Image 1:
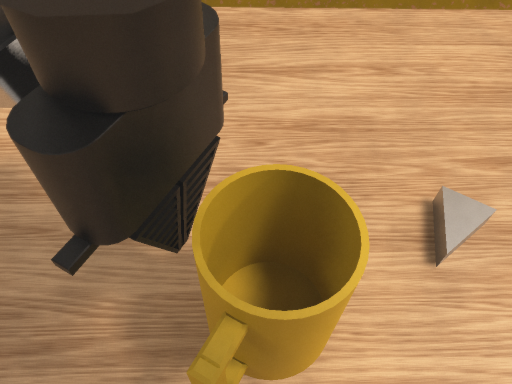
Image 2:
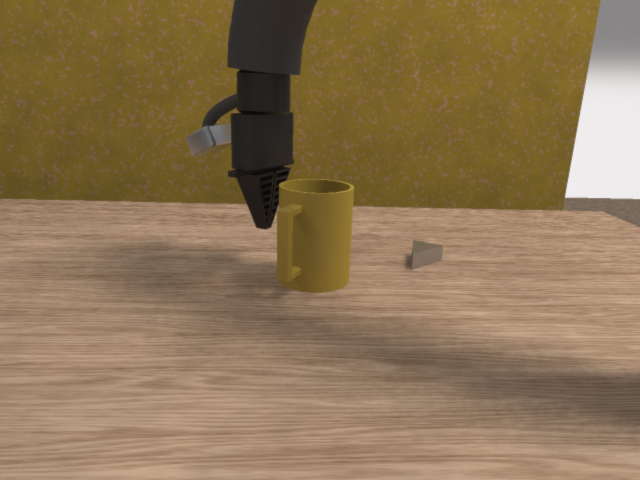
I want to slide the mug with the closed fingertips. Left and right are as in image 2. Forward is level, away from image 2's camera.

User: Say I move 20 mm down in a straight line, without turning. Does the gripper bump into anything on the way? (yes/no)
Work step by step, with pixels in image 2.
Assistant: Path of the gripper's tip: [263, 227] to [263, 245]
Height above the table: 50 mm to 29 mm
Nothing is in the way.
Answer: no
